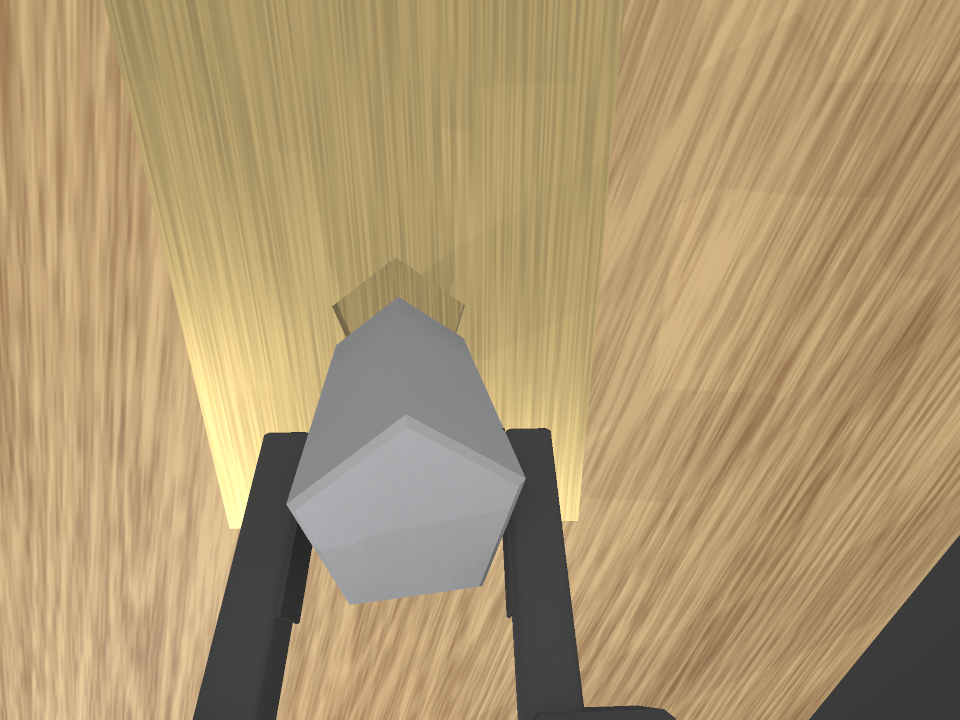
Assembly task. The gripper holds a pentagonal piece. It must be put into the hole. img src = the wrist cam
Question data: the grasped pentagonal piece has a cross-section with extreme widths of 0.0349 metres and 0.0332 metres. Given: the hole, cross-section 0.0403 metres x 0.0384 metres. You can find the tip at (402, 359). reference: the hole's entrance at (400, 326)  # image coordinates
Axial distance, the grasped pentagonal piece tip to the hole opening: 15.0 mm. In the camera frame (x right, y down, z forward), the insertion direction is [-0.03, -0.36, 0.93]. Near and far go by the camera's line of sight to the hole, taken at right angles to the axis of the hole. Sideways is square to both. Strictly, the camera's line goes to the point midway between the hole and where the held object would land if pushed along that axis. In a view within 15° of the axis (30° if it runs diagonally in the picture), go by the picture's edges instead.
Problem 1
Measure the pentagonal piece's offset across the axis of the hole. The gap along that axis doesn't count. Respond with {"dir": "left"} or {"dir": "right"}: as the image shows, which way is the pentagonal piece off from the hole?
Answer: {"dir": "right"}

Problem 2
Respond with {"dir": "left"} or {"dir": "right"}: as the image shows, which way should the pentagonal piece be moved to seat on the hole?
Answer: {"dir": "left"}

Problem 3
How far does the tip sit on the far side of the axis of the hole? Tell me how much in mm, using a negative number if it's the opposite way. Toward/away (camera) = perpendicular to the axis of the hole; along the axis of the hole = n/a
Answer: +3.8

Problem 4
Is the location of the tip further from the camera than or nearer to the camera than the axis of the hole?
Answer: further

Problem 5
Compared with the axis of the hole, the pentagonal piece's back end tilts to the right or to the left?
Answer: right

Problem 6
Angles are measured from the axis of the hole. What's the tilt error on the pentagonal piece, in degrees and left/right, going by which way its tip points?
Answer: 7.7° left

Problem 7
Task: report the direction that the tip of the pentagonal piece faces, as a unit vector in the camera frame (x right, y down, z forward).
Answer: [-0.17, -0.36, 0.92]

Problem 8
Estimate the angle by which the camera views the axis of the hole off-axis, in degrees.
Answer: 18.7°

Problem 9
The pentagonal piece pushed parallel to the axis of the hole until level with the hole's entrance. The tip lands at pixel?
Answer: (408, 341)
